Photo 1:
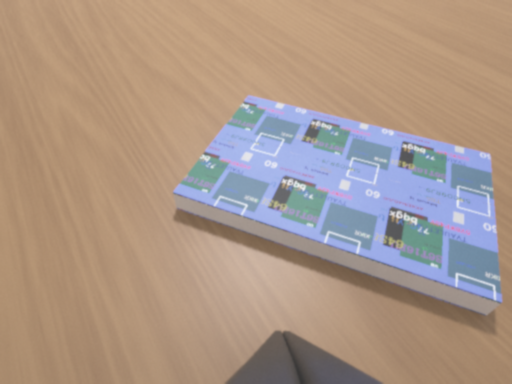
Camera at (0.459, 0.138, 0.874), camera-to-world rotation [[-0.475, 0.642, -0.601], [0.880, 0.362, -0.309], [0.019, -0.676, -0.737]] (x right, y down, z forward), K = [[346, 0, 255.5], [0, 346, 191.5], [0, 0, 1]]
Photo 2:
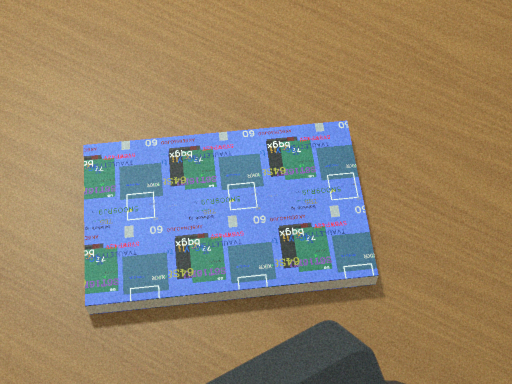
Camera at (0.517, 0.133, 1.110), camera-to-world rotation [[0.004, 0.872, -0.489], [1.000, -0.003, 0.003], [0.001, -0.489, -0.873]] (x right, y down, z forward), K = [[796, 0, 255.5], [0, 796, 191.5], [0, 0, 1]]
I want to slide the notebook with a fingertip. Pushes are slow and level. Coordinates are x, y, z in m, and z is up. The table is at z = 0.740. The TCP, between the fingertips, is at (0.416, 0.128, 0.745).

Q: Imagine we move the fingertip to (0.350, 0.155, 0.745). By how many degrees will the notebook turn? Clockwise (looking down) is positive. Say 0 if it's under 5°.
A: -14
